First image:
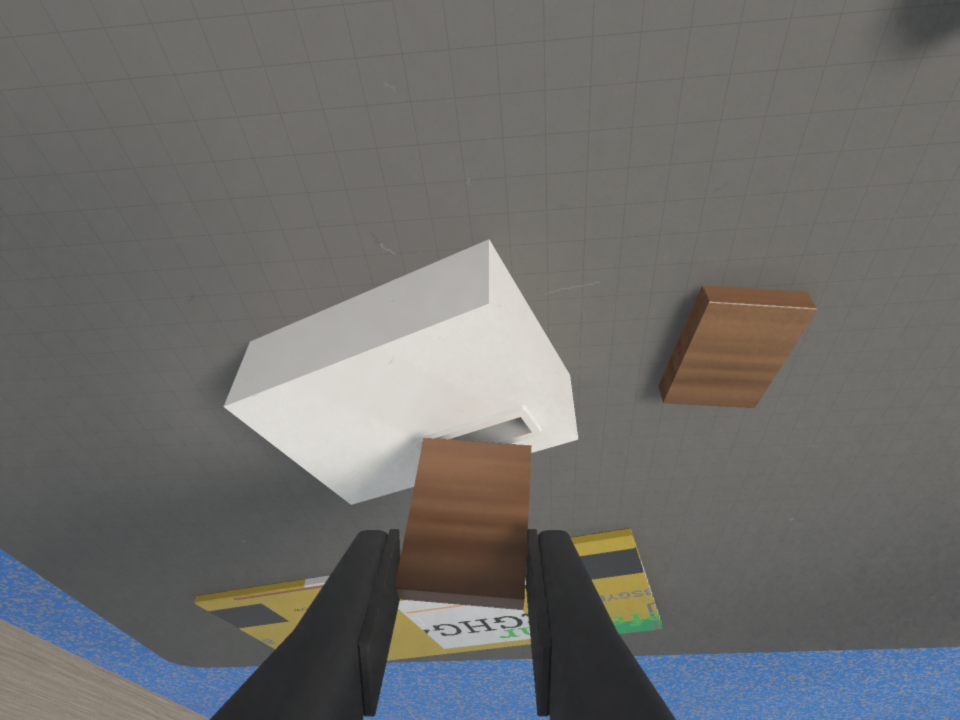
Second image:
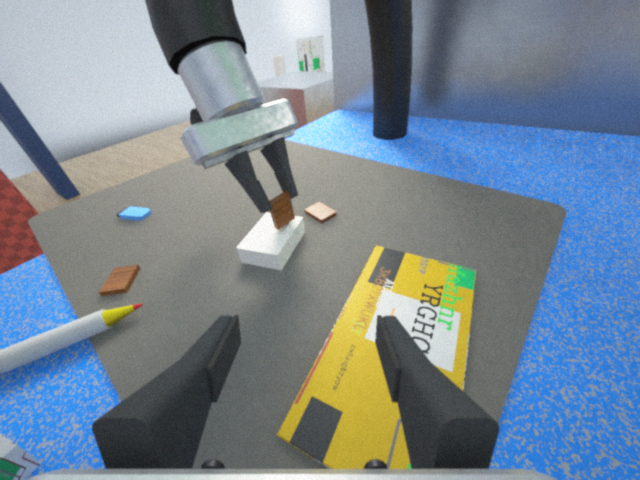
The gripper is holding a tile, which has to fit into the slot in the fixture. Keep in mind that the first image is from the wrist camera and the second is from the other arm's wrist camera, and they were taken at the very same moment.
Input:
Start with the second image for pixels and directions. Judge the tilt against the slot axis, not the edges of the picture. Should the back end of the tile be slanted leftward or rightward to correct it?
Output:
It should be slanted rightward.
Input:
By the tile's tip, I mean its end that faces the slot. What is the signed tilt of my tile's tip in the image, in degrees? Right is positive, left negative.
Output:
3°
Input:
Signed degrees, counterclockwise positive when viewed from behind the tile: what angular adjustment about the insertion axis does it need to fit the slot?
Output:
+27
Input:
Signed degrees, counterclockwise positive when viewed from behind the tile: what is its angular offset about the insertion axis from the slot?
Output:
-27
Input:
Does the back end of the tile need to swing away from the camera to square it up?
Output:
Yes
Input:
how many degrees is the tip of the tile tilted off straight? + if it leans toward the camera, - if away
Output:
-5°
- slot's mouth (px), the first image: (477, 439)
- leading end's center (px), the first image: (477, 448)
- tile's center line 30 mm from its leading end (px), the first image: (463, 572)
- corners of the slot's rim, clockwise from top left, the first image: (424, 446), (520, 416), (532, 432), (438, 460)
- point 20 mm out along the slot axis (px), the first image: (476, 514)
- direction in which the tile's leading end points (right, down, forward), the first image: [0.09, -0.75, 0.65]
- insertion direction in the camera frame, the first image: [0.00, -0.72, 0.69]
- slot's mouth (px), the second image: (285, 225)
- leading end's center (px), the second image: (285, 223)
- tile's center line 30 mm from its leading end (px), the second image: (279, 201)
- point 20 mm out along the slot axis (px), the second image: (282, 210)
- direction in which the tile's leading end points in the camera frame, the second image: [0.11, 0.71, 0.69]
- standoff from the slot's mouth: 2.5 mm
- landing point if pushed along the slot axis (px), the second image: (285, 225)
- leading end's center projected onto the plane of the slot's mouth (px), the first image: (477, 439)
